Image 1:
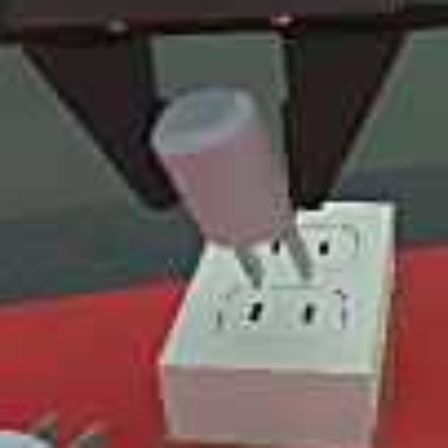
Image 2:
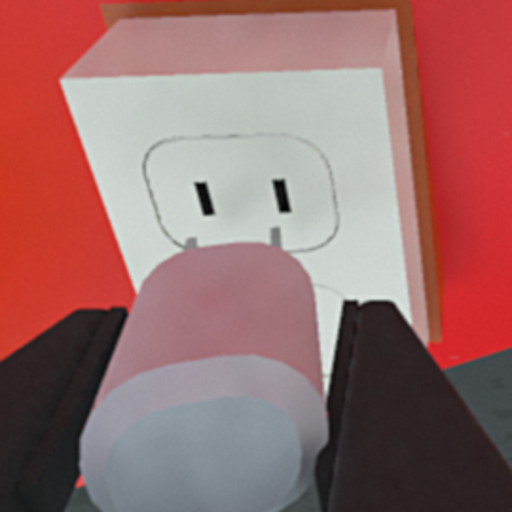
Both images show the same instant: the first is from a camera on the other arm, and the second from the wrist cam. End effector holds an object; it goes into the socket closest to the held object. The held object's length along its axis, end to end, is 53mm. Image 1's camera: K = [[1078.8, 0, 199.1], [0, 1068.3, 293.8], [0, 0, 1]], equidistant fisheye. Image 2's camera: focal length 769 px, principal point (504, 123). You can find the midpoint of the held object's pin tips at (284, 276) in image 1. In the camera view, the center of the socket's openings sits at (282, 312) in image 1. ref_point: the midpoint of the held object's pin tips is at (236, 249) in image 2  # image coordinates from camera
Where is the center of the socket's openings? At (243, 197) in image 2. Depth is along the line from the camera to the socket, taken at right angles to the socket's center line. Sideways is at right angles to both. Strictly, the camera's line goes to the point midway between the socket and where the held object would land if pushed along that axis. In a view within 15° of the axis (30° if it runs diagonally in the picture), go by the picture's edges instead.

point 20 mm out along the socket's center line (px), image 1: (276, 241)
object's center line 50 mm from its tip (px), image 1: (202, 123)
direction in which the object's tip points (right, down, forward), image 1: [0.40, 0.64, 0.66]
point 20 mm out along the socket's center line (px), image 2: (206, 280)
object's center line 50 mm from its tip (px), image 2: (209, 443)
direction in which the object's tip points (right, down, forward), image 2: [-0.27, -0.24, 0.93]
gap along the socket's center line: 7 mm
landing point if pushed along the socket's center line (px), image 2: (247, 221)
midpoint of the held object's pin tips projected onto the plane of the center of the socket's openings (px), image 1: (286, 301)

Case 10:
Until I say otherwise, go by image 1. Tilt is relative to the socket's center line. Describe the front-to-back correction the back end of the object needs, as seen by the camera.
Leaning away from the camera

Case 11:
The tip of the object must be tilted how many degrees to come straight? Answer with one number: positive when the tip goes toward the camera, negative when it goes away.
+13°

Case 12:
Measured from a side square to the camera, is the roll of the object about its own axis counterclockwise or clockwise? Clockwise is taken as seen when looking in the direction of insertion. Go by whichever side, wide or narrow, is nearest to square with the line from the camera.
clockwise

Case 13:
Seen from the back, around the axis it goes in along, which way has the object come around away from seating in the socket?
Clockwise

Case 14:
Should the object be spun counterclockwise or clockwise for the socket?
Counterclockwise

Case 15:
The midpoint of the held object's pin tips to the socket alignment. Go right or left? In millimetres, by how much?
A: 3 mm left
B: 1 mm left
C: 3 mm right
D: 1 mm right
B

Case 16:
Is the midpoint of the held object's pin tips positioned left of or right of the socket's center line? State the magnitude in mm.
right, 1 mm

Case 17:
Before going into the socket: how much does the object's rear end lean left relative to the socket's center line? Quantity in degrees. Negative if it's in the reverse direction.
17

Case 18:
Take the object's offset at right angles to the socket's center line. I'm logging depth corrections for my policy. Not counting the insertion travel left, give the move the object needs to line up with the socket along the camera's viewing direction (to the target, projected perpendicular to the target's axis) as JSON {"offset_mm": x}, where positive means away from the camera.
{"offset_mm": -5}
